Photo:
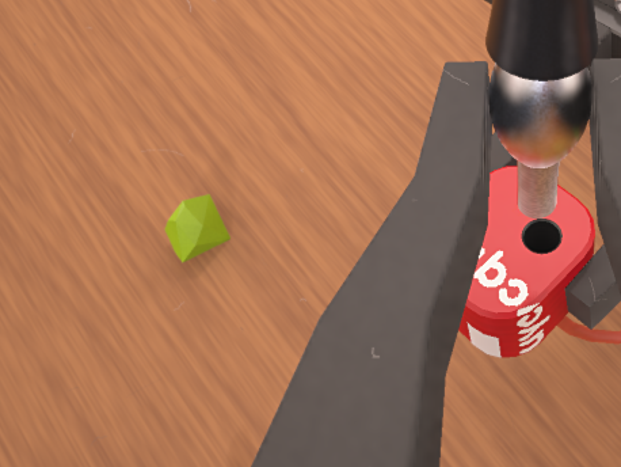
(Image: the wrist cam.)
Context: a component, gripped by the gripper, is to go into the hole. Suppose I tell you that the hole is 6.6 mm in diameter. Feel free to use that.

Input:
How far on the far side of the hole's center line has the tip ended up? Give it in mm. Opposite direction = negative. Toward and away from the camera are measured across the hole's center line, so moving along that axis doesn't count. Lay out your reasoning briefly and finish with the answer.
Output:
Tip at (536, 202), hole at (541, 235)
Gap along the axis ≈ 17.1 mm
Pushed straight in, it lands at (538, 258)
Its miss has a component of 22.3 px towards the camera
Scale that way ≈ 5.03 px/mm
Offset = 22.3 / 5.03 = 4.4 mm
=> -4.4
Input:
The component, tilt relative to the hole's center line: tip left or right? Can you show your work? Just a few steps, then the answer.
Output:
Tip at (536, 202)
30 mm back along its center line: (541, 68)
If it were straight, that would be at (531, 68)
The difference has a component of 9.2 px right
At about 7.94 px/mm, that's 9.2 / 7.94 = 1.2 mm
Its tail end leans asin(1.2 / 30) = 2° that way, so its tip points left
=> Left
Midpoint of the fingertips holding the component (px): (540, 89)
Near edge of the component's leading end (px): (537, 219)
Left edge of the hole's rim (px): (523, 236)
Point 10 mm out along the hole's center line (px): (541, 204)
